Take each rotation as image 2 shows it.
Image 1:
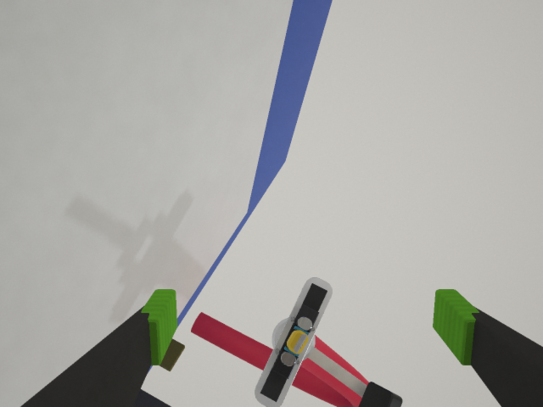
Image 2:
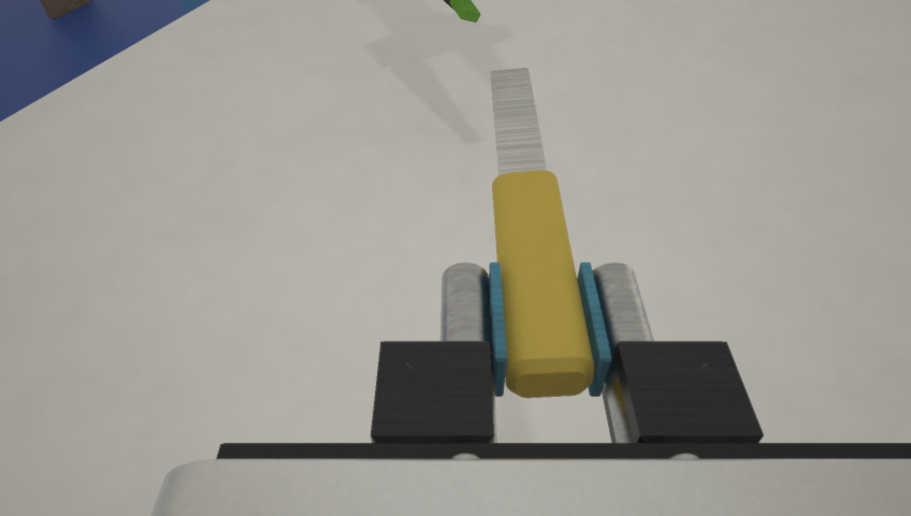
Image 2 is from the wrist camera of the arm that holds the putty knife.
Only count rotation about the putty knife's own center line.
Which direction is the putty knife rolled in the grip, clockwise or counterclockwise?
counterclockwise
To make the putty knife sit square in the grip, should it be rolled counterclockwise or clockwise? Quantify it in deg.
clockwise, 5.7°
